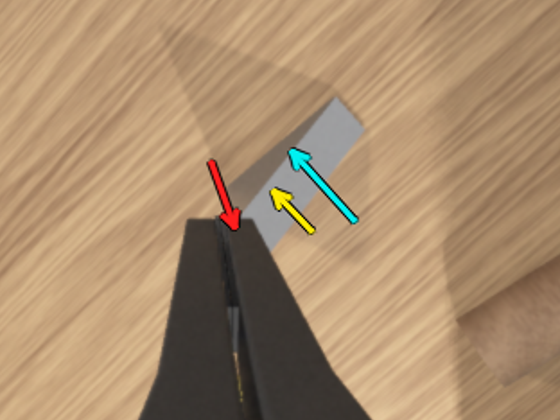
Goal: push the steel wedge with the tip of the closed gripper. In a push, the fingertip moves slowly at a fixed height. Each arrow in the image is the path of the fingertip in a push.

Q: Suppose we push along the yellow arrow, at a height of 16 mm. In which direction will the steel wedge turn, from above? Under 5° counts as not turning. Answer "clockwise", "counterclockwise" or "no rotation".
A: clockwise
